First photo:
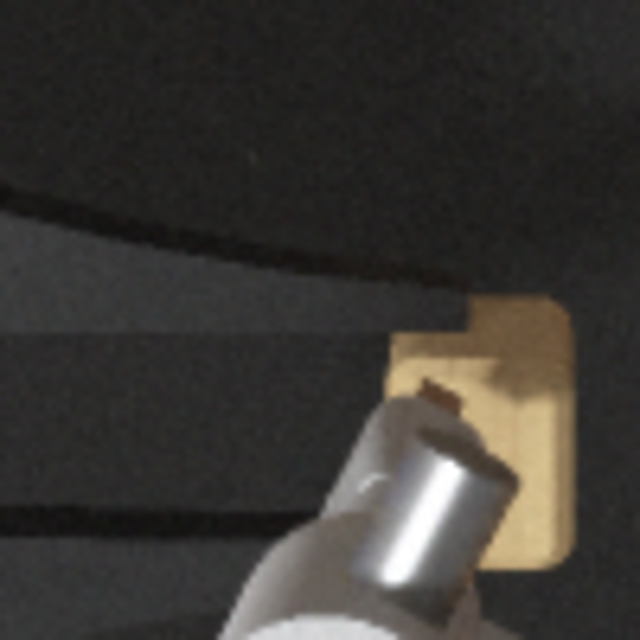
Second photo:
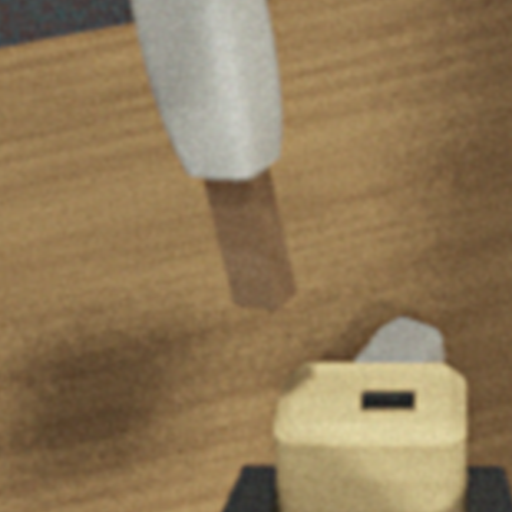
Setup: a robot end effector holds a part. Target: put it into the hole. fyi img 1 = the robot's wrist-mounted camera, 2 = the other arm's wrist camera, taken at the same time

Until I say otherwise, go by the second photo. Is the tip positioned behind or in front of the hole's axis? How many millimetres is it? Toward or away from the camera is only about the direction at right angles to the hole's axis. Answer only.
1 mm in front

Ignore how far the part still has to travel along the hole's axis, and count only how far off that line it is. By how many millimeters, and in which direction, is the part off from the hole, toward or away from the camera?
1 mm toward the camera

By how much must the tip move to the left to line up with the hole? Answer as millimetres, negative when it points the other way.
-11

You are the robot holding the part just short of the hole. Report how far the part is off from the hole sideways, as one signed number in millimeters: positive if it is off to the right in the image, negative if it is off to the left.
-11 mm

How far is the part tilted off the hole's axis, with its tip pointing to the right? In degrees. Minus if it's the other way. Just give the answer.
9

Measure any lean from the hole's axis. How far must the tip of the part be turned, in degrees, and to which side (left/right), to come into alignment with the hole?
9 degrees, left

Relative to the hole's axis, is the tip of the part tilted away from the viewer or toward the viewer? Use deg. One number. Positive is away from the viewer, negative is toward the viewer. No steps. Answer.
1

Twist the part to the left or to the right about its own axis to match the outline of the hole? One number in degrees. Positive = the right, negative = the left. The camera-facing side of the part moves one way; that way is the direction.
27
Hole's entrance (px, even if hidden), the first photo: (460, 490)
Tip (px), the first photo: (429, 414)
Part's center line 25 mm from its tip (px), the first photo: (403, 495)
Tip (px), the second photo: (265, 299)
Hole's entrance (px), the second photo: (388, 400)
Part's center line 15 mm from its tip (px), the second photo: (229, 143)
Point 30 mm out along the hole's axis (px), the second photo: (381, 91)
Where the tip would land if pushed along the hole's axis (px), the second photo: (272, 408)
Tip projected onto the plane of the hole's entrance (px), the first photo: (434, 361)

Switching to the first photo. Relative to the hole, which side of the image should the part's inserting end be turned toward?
Left

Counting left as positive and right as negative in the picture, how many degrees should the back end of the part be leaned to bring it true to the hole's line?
-2°
